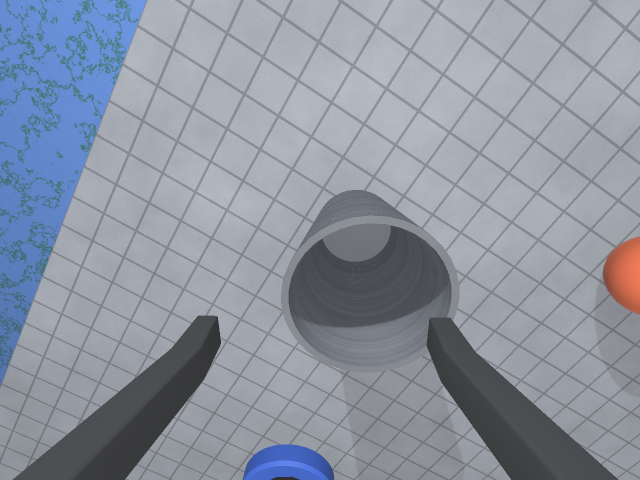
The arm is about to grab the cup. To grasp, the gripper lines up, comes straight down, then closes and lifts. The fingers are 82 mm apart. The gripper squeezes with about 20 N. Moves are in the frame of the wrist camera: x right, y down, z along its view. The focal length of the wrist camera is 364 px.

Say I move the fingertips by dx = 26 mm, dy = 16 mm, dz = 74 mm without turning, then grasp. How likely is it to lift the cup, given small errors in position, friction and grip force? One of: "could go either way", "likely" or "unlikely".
unlikely

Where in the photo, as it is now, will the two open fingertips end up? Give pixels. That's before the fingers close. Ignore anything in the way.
(297, 326) and (434, 327)
